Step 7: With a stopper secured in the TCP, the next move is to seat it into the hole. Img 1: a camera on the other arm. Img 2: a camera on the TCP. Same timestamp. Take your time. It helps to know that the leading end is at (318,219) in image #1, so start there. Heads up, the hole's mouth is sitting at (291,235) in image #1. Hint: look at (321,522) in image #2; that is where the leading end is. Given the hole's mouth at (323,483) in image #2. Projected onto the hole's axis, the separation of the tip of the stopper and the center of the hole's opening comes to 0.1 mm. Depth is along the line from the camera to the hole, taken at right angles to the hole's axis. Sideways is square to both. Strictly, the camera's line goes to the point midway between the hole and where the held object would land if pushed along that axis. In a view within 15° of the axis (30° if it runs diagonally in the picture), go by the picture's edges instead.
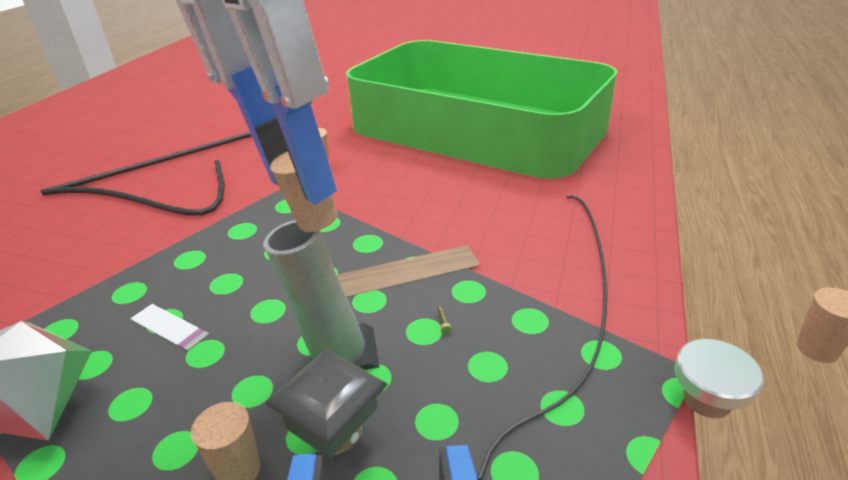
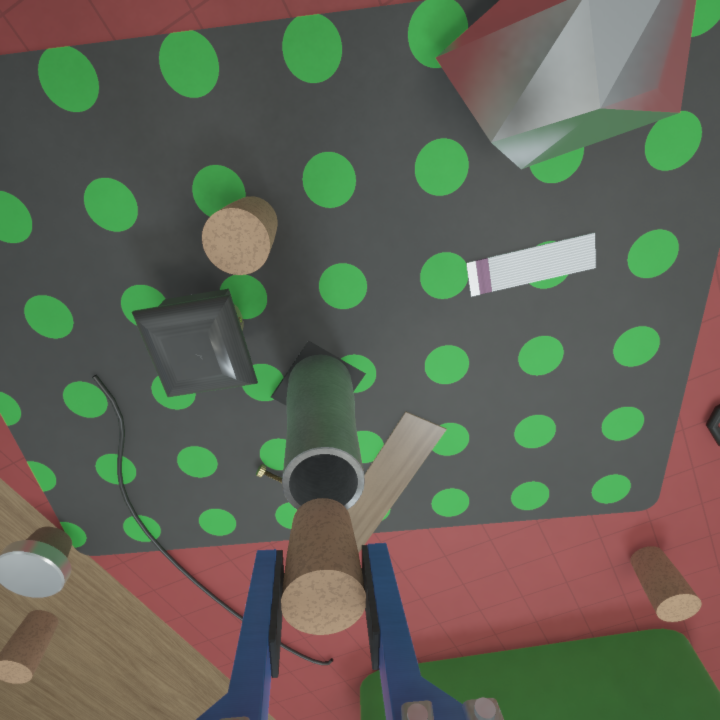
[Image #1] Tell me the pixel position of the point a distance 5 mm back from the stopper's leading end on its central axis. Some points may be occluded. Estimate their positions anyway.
(315,212)

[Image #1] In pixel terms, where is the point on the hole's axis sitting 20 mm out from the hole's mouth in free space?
(277,204)

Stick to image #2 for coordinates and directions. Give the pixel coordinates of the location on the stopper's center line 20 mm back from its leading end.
(322,562)

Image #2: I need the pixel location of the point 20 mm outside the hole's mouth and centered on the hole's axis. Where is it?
(325,520)

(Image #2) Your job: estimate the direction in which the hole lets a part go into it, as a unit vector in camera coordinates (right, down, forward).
[-0.09, -0.36, 0.93]

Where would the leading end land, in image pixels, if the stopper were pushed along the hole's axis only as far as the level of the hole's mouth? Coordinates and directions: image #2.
(321,522)

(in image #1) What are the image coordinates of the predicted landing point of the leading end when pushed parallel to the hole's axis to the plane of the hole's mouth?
(318,220)

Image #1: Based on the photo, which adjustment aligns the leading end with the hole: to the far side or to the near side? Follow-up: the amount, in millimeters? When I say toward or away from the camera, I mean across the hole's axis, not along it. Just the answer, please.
Near side, 5 mm

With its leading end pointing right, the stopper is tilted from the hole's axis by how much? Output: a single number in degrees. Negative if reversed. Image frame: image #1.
0

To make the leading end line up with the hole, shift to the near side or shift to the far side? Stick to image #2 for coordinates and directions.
Near side

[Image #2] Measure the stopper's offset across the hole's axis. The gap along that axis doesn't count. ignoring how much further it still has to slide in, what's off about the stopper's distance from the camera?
it's too far
